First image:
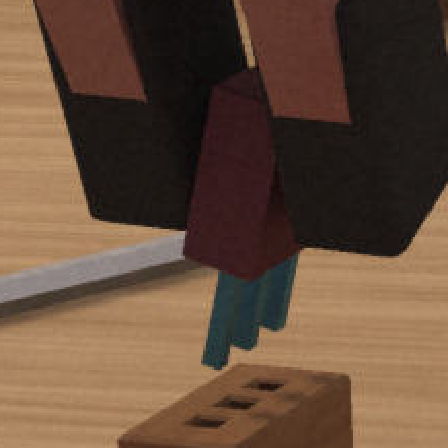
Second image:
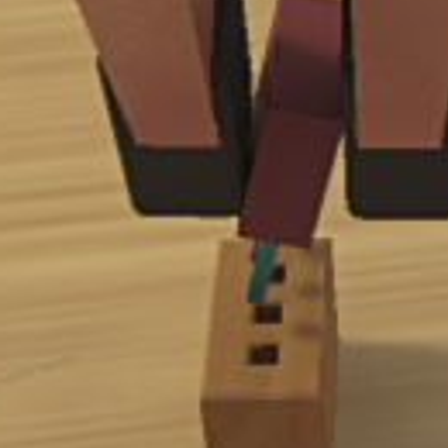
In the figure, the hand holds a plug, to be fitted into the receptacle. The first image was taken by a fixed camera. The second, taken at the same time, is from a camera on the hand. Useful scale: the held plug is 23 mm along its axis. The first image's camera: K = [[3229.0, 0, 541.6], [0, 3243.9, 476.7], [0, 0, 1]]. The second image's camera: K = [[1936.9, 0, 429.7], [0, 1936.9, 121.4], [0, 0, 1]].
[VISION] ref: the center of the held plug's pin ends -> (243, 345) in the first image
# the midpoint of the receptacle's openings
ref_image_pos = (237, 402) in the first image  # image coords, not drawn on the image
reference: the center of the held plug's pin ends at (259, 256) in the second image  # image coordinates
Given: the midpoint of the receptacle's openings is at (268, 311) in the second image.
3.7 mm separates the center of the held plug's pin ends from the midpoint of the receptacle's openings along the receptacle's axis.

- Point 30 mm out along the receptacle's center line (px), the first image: (216, 20)
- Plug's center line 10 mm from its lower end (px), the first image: (266, 228)
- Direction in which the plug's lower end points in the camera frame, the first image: [-0.22, 0.88, 0.42]
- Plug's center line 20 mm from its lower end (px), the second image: (305, 78)
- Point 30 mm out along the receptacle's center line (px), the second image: (238, 25)
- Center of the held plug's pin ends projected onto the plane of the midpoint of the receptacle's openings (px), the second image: (262, 288)
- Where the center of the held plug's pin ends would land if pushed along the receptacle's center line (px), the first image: (246, 390)
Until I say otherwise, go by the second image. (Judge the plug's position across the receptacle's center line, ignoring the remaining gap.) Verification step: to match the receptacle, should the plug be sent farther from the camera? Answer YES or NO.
NO
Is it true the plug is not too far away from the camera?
No
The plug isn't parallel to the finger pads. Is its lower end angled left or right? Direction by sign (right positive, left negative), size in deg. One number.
-13
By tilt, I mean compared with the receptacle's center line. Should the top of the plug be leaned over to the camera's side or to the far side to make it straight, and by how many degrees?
To the far side, 4 degrees.
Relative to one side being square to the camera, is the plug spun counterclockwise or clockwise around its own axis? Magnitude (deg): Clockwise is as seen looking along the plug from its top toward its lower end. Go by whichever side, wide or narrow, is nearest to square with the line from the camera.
Counterclockwise, 6°
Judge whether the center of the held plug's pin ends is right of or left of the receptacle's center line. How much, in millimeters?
Left, 0.3 mm
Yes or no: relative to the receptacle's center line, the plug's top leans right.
Yes
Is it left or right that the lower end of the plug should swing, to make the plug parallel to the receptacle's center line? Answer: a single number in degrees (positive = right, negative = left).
15
